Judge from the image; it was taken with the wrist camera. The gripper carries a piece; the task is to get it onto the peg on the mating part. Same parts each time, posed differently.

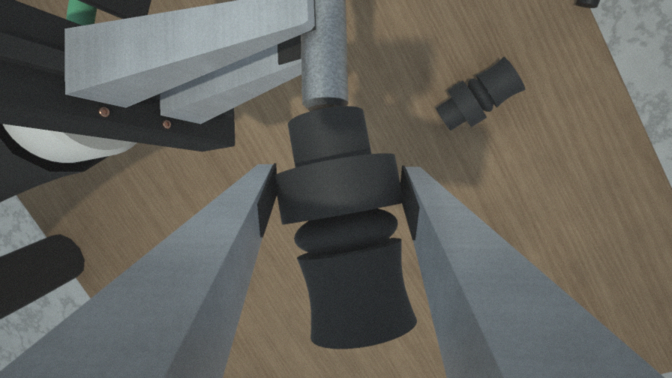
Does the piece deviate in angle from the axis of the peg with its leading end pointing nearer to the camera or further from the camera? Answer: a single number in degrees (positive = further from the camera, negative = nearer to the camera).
0
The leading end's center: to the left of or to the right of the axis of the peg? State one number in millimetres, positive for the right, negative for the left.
-0.1
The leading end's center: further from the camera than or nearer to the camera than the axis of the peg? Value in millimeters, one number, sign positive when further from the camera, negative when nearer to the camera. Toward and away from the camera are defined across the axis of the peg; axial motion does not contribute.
-0.6
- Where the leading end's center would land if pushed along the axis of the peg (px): (325, 108)
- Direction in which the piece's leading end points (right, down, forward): [-0.18, -0.98, 0.05]

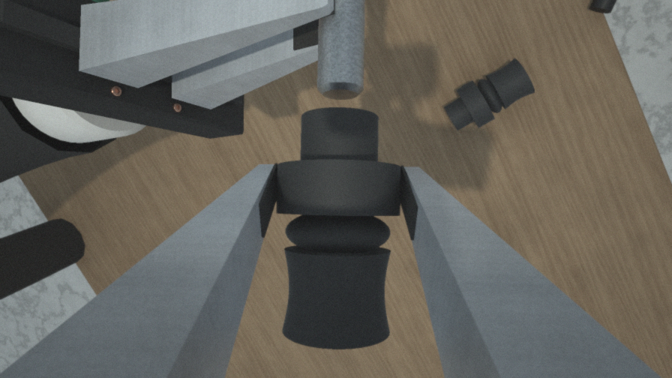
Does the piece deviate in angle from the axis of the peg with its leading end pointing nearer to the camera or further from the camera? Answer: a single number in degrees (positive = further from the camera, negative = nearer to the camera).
0
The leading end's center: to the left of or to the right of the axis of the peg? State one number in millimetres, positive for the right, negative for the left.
0.0
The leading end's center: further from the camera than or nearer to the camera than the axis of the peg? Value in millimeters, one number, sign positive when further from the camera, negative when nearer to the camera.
0.0
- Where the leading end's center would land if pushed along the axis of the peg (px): (340, 94)
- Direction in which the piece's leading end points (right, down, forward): [0.02, -1.00, 0.05]

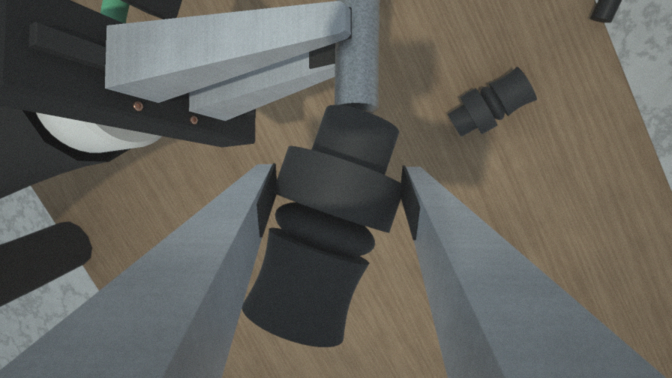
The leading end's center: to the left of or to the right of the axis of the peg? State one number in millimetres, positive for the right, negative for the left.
2.5
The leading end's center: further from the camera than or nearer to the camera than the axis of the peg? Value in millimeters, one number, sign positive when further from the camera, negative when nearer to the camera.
-8.4
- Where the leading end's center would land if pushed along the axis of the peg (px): (362, 108)
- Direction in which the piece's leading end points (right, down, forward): [0.33, -0.94, 0.03]

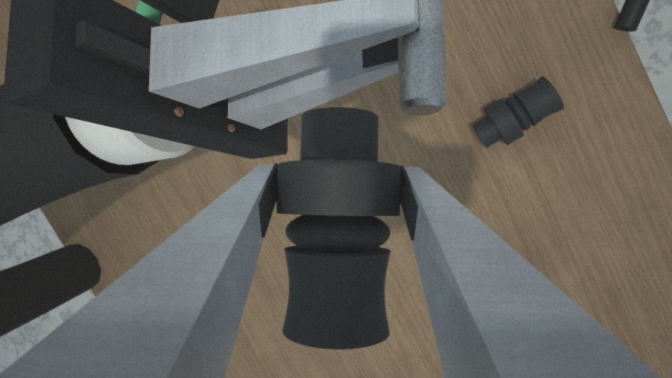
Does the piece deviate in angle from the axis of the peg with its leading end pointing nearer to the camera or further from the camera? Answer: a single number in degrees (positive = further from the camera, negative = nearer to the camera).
-3
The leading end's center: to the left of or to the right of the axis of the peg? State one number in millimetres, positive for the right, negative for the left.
-30.1
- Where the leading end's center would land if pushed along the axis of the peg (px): (339, 110)
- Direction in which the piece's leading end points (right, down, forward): [0.02, -1.00, 0.05]

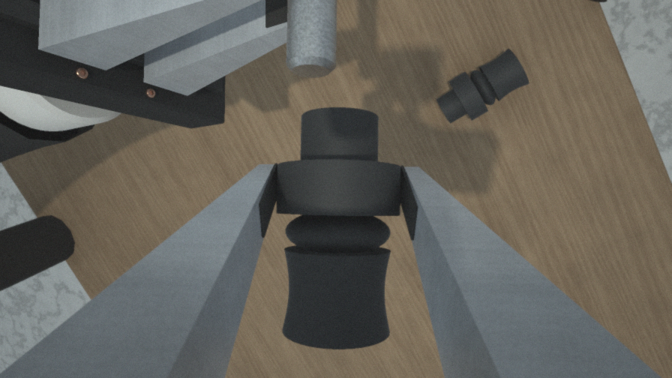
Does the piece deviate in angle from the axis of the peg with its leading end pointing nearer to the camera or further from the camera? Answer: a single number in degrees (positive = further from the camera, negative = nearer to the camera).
0
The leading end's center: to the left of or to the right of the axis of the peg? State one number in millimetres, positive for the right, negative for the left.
10.6
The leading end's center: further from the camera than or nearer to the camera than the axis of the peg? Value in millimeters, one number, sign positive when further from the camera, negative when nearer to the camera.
9.1
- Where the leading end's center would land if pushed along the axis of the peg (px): (340, 80)
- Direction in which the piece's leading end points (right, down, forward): [0.02, -1.00, 0.05]
